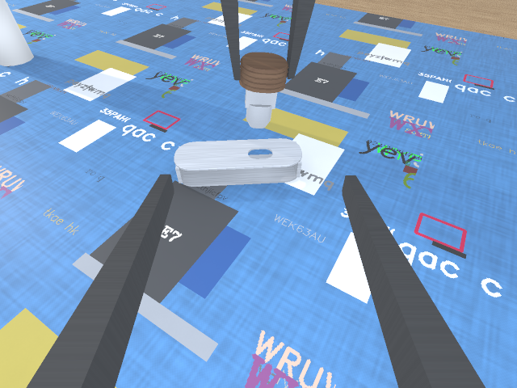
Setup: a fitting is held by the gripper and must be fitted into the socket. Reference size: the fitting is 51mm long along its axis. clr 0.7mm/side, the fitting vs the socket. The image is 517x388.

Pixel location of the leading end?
[257, 124]
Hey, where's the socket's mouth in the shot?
[260, 153]
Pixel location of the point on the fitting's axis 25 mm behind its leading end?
[260, 95]
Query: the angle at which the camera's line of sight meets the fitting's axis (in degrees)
55
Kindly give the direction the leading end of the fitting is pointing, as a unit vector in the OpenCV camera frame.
[-0.10, 0.67, 0.74]
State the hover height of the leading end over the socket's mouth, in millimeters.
21
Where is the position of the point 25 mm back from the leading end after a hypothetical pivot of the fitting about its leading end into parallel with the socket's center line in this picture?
[257, 95]
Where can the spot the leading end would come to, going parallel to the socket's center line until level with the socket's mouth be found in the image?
[257, 146]
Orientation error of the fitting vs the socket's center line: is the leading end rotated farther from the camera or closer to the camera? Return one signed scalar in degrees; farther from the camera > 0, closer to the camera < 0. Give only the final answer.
1
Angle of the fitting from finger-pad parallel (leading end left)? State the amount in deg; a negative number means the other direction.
5
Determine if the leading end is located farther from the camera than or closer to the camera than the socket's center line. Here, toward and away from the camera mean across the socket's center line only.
Farther
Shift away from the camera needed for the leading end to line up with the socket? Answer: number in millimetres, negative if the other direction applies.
-9
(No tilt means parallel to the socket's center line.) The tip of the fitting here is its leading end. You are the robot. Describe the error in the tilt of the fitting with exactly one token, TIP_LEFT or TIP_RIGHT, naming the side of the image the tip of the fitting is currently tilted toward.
TIP_LEFT
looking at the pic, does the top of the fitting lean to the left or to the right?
right
